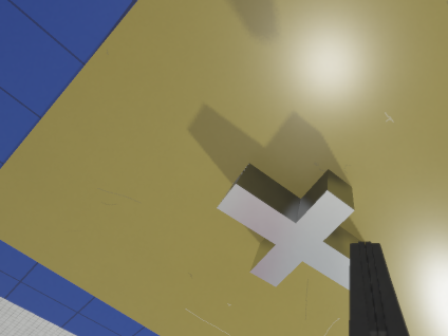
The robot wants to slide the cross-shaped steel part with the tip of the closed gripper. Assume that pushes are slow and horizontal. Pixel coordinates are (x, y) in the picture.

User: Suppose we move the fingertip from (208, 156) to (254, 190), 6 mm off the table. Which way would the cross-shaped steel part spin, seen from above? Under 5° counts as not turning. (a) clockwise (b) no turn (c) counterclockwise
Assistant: b
